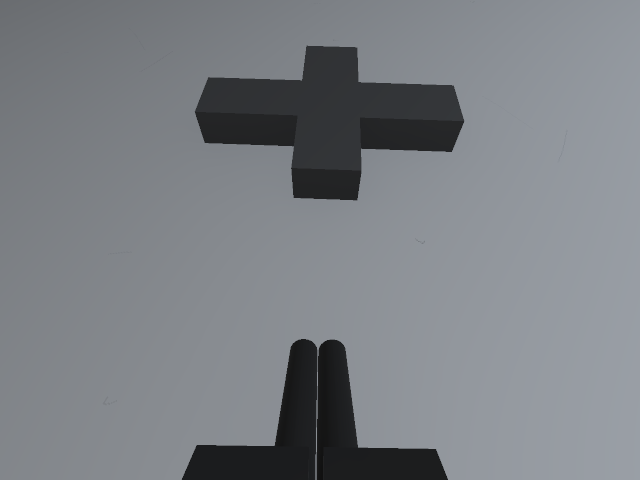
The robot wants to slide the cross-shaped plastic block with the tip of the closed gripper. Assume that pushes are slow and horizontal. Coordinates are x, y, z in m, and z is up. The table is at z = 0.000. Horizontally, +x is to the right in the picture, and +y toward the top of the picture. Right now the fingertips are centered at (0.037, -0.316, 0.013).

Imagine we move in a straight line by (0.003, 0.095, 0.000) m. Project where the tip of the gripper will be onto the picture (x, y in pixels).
(325, 139)

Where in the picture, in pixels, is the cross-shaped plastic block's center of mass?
(328, 114)

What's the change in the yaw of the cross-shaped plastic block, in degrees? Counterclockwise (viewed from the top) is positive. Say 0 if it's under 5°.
0

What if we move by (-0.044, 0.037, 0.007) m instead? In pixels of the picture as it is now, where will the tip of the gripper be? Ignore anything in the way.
(180, 239)

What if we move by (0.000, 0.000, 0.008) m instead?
(317, 355)
